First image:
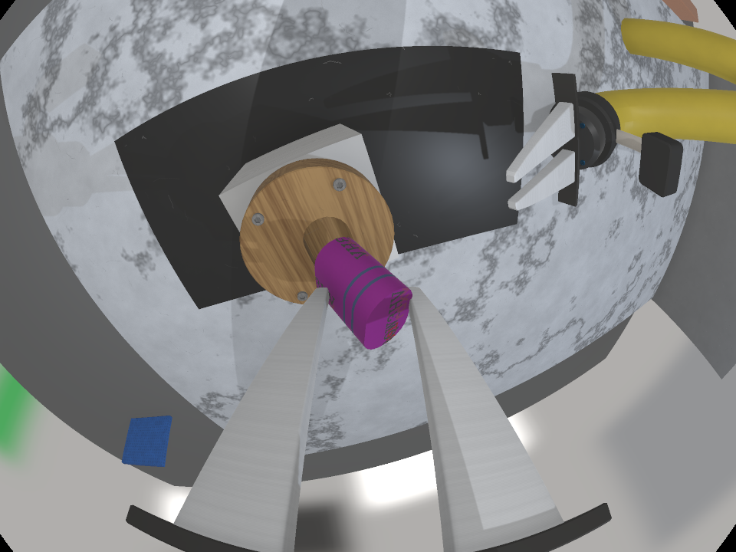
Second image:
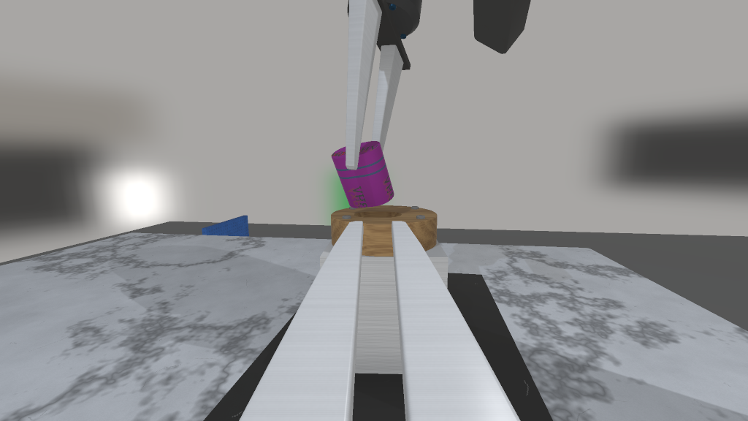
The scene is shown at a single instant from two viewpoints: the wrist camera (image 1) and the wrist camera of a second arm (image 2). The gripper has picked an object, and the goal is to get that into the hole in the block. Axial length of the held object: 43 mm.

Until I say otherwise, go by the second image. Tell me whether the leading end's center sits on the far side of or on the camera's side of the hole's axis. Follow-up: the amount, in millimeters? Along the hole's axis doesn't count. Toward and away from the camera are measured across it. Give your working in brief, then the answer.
The second image: leading end at (371, 198), hole at (377, 214)
The first image: leading end at (336, 268), hole at (331, 247)
Let g be the gap along the axis, d the offset away from the second image's camera, and s the offset to the right in the second image
s ≈ -5.3 mm
In the second image it looks 13.0 mm out along the axis: 0.98 g + 0.18 d = 13.0
In the first image it looks 0.4 mm across the axis (right is positive): -0.98 d - 0.21 s = 0.4
Solving: g = 13.1 mm, d = 0.7 mm
Final answer: far side, 0.7 mm
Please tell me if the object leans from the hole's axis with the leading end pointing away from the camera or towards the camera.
away
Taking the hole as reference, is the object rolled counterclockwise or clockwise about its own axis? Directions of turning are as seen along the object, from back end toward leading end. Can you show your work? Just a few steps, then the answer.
Across its leading end, its midline runs from (350, 200) to (393, 196)
Matched to the hole, that would run from (349, 204) to (393, 192)
So it's rolled about 17° clockwise
Final answer: clockwise
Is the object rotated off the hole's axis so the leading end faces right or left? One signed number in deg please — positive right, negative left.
15
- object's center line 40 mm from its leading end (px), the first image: (384, 316)
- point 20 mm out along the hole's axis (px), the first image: (335, 267)
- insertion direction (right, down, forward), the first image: [-0.21, -0.57, 0.79]
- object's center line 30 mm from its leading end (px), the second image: (360, 165)
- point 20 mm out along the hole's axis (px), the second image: (377, 190)
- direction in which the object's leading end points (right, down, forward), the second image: [0.27, 0.83, 0.49]
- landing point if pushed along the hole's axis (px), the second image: (371, 214)
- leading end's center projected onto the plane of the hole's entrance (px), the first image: (333, 255)
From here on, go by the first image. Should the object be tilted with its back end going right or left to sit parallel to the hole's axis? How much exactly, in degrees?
left, 23°
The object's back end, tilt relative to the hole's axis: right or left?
right
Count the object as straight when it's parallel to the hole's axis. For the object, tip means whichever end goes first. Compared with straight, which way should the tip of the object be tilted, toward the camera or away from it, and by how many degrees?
Away from the camera, 12°
